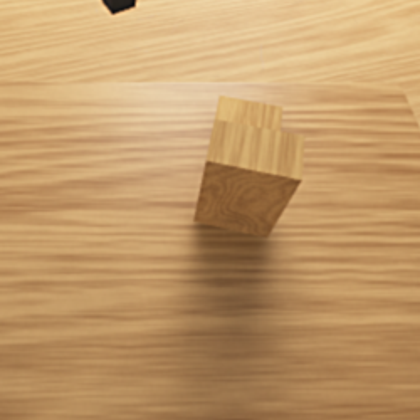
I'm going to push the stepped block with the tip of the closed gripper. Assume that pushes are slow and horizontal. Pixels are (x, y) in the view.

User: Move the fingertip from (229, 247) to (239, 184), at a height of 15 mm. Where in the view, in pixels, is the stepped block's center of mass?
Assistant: (243, 171)

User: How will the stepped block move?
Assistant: It slides along with almost no turn.
